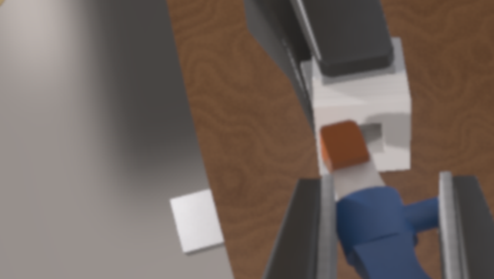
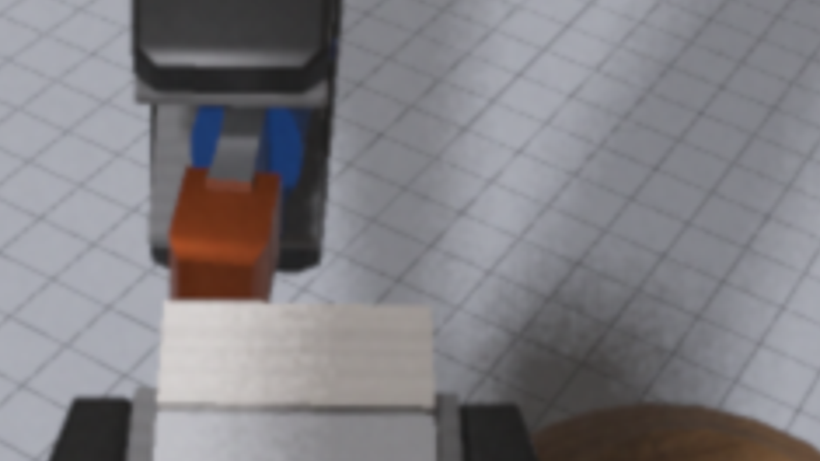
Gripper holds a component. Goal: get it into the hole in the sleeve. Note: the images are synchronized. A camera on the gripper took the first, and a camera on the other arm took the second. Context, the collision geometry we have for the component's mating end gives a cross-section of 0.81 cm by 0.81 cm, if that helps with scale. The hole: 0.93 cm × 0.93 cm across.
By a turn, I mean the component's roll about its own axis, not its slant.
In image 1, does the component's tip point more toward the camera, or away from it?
Away

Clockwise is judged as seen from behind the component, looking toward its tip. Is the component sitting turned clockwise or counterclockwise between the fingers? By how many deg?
1° clockwise

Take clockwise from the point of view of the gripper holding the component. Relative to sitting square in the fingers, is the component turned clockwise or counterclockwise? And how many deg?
1° clockwise
